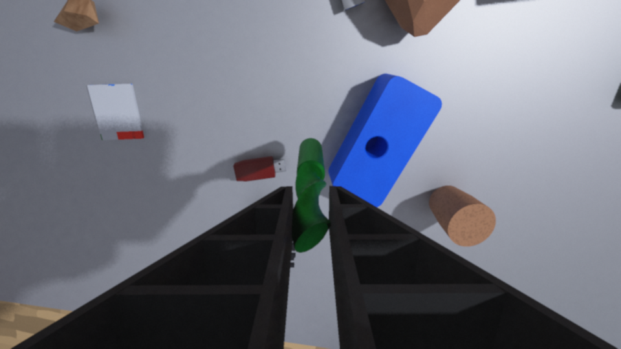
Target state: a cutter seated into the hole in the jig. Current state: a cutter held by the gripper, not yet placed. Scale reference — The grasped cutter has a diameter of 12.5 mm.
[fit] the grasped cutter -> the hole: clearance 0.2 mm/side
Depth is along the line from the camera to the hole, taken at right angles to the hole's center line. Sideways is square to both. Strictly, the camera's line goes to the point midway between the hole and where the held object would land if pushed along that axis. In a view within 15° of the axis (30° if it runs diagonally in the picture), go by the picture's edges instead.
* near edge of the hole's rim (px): (371, 138)
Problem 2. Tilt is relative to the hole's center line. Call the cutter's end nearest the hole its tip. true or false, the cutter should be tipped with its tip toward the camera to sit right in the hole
true
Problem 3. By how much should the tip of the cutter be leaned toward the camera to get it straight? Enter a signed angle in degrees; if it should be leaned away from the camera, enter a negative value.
2.1°
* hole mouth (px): (376, 147)
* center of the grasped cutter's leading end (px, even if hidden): (310, 148)
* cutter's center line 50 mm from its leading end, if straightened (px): (318, 183)
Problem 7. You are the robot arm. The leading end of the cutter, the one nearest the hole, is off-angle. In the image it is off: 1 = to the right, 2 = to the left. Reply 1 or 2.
1
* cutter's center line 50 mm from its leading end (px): (310, 183)
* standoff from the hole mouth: 0.3 cm
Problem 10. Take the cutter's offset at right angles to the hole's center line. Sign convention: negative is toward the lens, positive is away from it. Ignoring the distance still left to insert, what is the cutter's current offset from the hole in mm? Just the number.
-20
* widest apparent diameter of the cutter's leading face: 18 px
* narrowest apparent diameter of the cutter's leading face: 17 px
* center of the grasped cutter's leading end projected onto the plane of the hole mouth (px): (310, 146)
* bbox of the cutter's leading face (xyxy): [301, 139, 319, 157]
